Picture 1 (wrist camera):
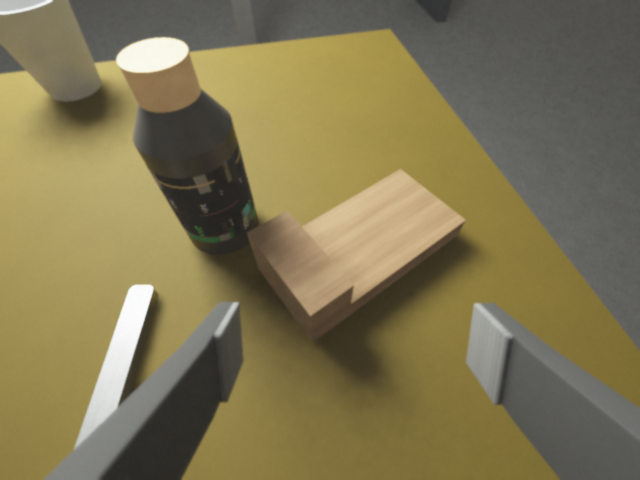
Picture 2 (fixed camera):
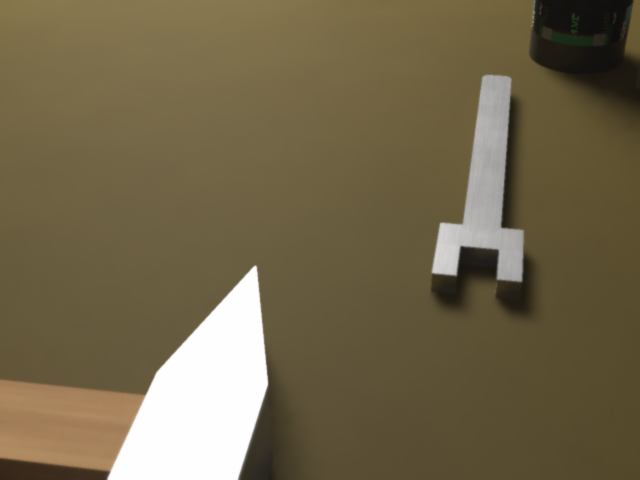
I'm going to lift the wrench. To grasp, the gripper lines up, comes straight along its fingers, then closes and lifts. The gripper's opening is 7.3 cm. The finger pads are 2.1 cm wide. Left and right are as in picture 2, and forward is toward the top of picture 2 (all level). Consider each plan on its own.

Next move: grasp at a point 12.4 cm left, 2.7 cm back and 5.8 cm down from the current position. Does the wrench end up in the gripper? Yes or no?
No

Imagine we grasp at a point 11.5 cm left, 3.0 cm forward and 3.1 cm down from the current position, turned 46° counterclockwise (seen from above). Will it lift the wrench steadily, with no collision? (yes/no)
no

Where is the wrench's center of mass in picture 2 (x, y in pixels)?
[486, 176]

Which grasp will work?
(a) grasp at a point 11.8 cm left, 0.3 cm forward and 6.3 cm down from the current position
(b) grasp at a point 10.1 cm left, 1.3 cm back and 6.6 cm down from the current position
(b)

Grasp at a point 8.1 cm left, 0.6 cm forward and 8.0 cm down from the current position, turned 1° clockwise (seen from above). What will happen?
A finger hits the wrench on the way in.

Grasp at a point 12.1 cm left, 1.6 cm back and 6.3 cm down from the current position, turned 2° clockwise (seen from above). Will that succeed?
No.

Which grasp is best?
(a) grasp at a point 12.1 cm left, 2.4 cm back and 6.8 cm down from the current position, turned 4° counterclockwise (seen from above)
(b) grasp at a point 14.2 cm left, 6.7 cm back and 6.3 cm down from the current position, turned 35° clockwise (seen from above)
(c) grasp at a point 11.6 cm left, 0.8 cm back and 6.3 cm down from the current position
(a)

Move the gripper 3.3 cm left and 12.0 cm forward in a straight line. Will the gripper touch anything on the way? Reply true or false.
true
